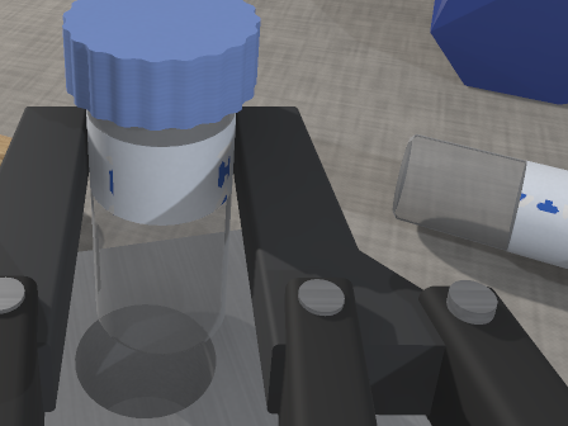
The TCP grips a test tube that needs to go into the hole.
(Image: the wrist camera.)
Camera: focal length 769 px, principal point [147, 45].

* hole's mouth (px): [145, 356]
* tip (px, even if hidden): [160, 307]
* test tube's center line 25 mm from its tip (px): [160, 187]
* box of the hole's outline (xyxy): [75, 304, 215, 418]
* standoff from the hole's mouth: 5.1 mm
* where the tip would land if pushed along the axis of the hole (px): [160, 329]
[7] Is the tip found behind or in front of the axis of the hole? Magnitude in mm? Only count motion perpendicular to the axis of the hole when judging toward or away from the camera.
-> 6.0 mm behind
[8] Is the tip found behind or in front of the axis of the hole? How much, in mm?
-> 6.0 mm behind
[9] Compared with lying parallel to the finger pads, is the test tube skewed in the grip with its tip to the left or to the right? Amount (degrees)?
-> 0°
